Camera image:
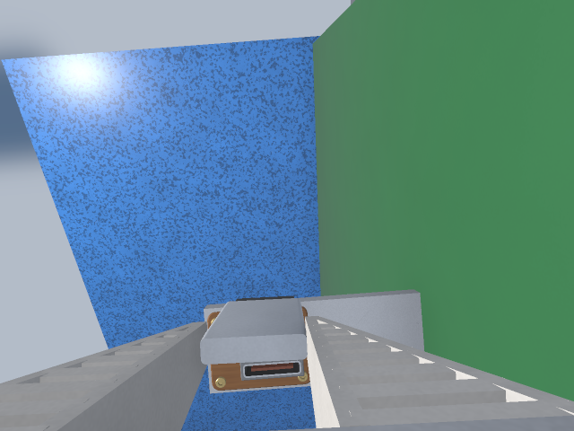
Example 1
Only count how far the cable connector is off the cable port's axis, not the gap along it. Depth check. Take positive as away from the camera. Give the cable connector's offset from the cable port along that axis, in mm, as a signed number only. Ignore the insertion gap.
-34.4
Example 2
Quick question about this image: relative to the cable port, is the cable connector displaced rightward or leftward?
It's displaced leftward.
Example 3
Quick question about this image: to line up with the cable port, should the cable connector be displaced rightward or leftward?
It should be displaced rightward.
